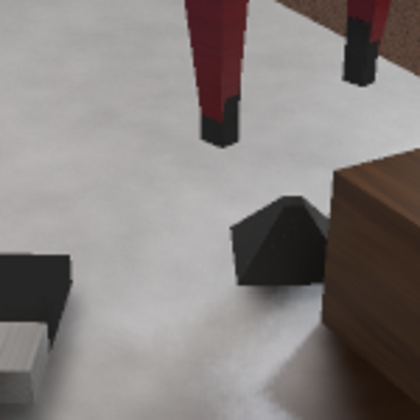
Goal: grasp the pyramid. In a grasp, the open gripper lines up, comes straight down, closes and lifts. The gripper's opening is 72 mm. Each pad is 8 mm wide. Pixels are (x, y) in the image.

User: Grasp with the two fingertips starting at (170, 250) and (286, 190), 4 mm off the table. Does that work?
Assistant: No
